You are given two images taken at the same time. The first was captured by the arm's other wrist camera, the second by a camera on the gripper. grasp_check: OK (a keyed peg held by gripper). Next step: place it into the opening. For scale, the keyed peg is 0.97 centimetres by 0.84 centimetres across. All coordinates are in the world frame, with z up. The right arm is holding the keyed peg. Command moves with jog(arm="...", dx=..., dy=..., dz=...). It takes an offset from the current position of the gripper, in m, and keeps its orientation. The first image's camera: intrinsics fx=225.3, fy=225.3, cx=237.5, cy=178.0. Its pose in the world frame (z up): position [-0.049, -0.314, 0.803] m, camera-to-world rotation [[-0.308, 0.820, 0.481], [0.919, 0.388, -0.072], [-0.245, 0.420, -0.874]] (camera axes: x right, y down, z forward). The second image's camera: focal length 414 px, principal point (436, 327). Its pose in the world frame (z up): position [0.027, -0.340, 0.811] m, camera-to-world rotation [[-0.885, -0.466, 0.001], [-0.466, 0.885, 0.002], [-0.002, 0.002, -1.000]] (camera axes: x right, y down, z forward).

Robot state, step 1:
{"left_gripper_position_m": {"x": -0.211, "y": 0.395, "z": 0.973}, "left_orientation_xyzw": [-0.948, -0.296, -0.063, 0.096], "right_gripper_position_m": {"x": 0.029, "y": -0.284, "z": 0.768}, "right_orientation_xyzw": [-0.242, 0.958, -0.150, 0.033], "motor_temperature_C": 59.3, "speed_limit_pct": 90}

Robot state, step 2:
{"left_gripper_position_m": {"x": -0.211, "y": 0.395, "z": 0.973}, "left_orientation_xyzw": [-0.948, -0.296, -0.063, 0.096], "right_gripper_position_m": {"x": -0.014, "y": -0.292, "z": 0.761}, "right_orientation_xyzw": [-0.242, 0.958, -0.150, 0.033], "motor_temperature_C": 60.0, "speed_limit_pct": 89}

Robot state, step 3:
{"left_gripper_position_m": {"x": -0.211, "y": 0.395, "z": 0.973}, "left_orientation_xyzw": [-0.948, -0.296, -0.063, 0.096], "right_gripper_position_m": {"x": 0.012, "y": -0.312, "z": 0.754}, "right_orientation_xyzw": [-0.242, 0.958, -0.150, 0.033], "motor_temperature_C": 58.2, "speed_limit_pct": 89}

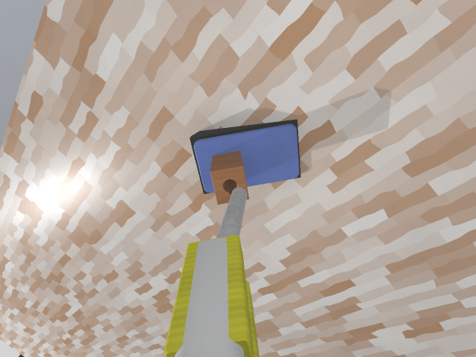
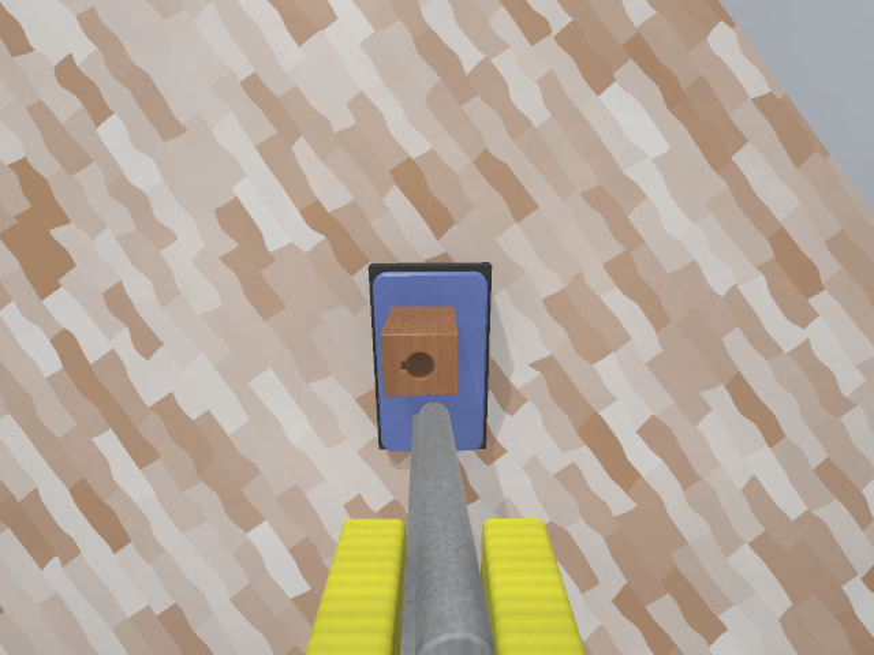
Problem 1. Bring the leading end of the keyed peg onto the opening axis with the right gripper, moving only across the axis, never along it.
jog(arm="right", dx=0.006, dy=-0.002, dz=0.002)
